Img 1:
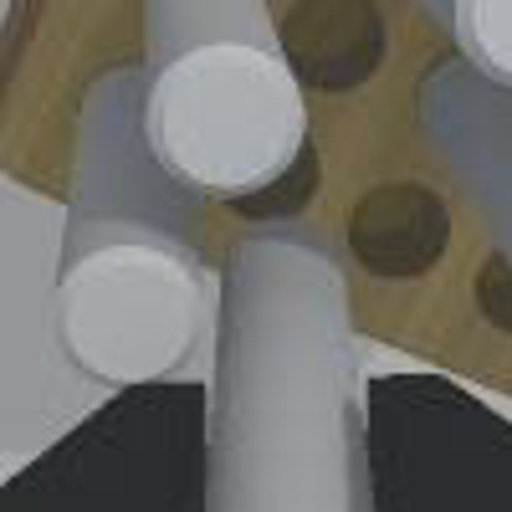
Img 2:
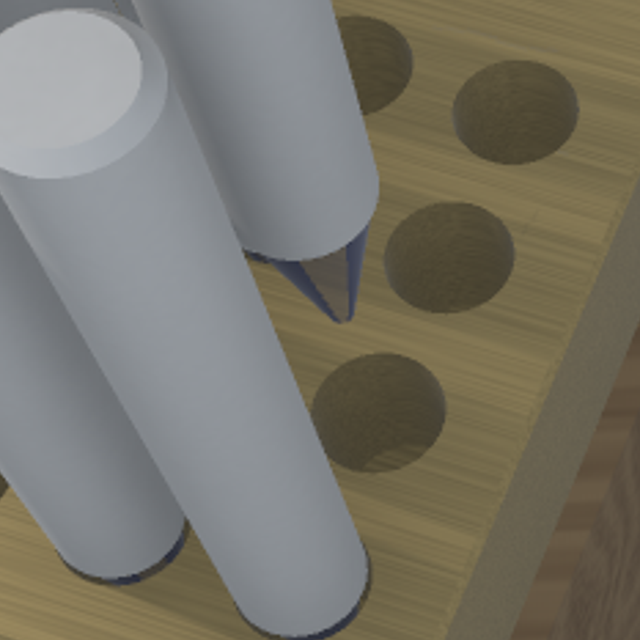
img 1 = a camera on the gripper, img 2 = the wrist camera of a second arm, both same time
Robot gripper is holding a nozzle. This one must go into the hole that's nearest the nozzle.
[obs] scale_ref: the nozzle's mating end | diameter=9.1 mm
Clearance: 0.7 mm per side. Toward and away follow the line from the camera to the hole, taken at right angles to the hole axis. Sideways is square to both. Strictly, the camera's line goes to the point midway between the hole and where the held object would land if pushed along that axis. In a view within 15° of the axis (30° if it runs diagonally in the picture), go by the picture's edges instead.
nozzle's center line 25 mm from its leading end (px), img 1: [283, 309]
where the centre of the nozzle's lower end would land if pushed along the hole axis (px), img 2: [375, 411]
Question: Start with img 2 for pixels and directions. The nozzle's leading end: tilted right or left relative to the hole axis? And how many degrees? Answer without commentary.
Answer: 0°
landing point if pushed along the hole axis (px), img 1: [269, 170]
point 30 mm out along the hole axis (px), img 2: [302, 192]
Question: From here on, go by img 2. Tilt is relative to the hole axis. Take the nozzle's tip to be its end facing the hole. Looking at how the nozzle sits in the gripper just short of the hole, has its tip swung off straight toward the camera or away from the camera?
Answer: Its tip has swung 4° away from the camera.
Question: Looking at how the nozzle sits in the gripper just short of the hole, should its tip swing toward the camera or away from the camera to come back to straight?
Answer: Its tip should swing 4° toward the camera.
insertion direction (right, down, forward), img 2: [0.02, 0.41, 0.91]
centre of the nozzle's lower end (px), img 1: [280, 213]
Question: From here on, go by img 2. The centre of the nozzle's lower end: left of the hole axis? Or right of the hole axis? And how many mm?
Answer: 0.1 mm left
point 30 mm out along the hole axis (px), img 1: [292, 266]
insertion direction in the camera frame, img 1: [-0.04, -0.17, 0.99]
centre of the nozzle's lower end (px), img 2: [341, 312]
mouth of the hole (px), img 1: [267, 172]
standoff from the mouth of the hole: 14.9 mm
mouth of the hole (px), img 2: [378, 412]
